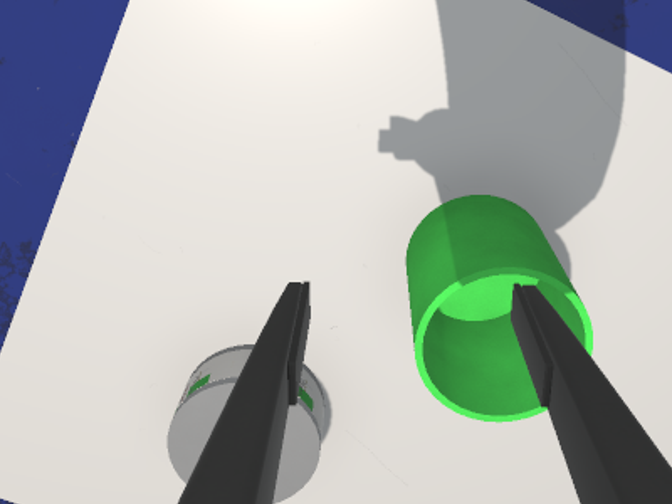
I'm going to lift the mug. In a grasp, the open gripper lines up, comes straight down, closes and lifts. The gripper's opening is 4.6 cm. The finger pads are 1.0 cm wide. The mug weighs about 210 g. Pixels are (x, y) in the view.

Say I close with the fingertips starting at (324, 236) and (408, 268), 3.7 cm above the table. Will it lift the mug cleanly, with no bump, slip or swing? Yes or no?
No
